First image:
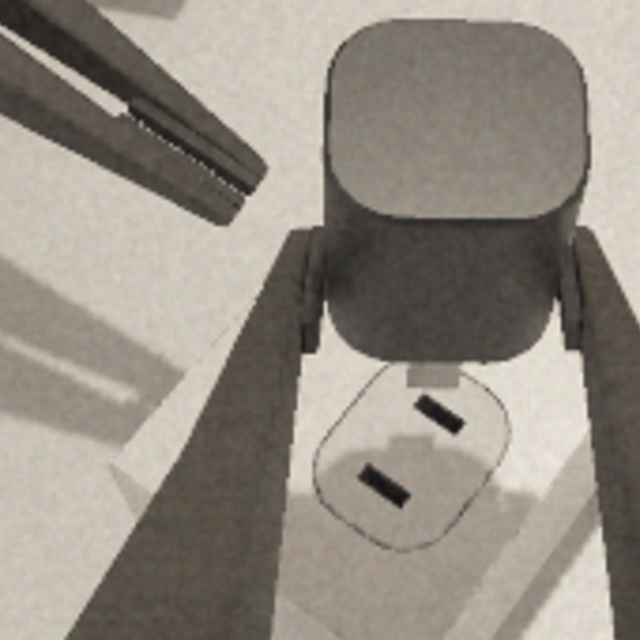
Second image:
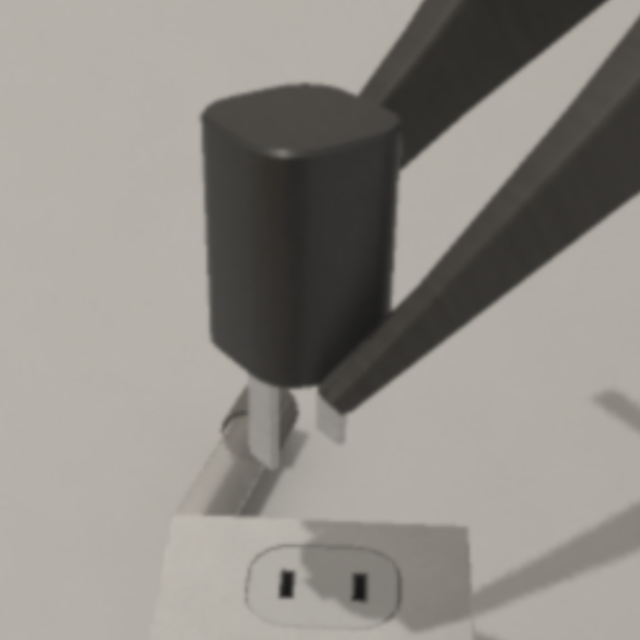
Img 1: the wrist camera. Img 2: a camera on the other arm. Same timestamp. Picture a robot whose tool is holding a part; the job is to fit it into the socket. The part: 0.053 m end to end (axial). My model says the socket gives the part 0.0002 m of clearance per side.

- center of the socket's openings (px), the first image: (412, 449)
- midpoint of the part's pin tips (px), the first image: (431, 335)
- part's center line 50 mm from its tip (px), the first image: (455, 131)
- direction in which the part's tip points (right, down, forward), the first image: [-0.06, 0.49, 0.87]
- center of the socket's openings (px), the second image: (323, 585)
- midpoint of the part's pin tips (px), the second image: (297, 449)
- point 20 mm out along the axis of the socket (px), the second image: (326, 495)
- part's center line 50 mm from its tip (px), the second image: (299, 136)
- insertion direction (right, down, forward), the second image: [0.02, 0.73, 0.68]
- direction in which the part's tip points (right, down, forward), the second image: [0.02, 0.78, 0.63]
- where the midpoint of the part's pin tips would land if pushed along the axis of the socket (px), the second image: (296, 583)
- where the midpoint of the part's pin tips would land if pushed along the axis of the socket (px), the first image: (433, 424)
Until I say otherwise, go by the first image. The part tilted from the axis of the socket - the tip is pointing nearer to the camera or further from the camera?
further
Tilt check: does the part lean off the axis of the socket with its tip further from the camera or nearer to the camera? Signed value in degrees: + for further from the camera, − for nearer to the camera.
2
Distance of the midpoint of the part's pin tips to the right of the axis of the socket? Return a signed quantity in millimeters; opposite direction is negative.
3
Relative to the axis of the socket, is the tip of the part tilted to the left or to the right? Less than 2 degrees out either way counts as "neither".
left
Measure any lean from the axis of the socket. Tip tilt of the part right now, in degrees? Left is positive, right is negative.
+3°
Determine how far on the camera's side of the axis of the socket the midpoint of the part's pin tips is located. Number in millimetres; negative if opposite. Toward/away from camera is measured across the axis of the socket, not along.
-4
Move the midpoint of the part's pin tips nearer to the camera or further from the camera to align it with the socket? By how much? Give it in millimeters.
nearer, 4 mm
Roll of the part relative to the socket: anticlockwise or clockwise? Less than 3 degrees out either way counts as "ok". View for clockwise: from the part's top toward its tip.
anticlockwise
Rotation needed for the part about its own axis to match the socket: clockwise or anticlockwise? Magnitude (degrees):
clockwise, 36 degrees
